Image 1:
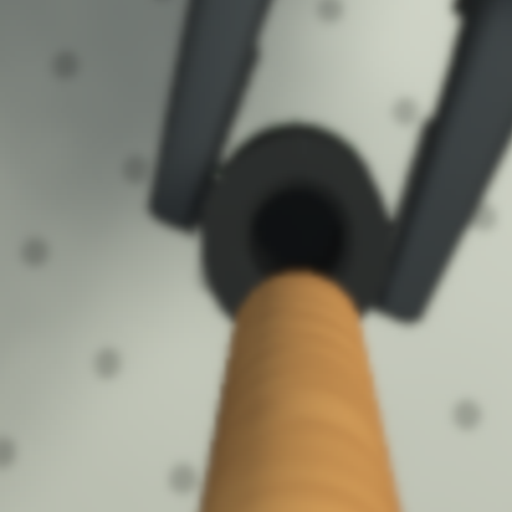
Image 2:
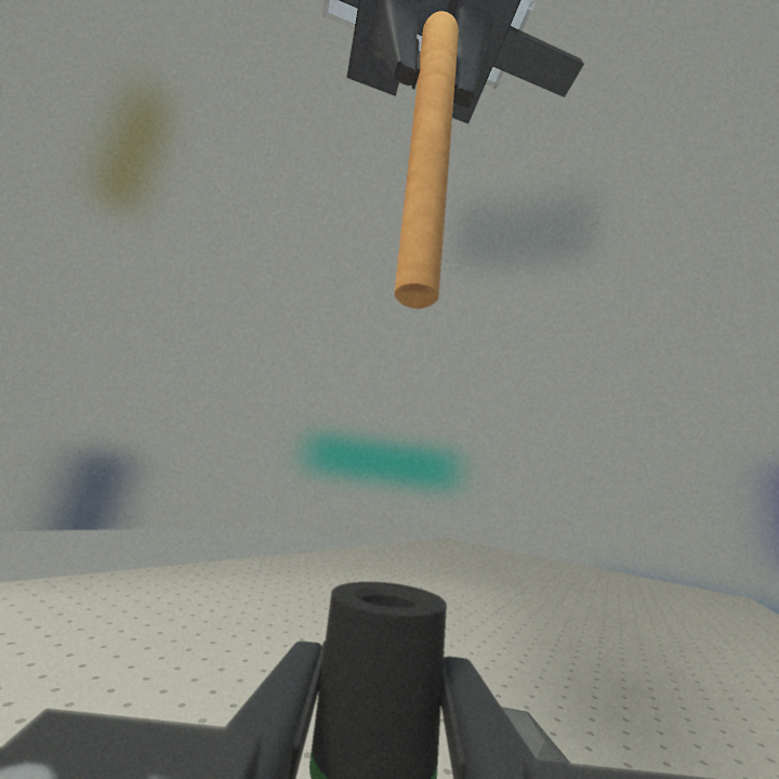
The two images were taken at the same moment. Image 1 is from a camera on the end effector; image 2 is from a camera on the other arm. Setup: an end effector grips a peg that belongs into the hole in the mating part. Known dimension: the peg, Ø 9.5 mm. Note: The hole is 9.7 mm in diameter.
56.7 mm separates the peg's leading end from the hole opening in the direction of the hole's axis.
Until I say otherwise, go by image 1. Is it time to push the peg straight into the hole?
Yes. It's lined up and straight, so slide it straight in.
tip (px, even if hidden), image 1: (297,345)
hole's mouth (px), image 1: (295,240)
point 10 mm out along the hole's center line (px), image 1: (295,254)
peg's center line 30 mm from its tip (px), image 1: (298,449)
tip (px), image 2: (416,299)
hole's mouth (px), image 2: (388,596)
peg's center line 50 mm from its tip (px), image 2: (432,116)
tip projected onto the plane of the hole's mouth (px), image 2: (388,596)
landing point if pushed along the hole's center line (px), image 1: (295,240)
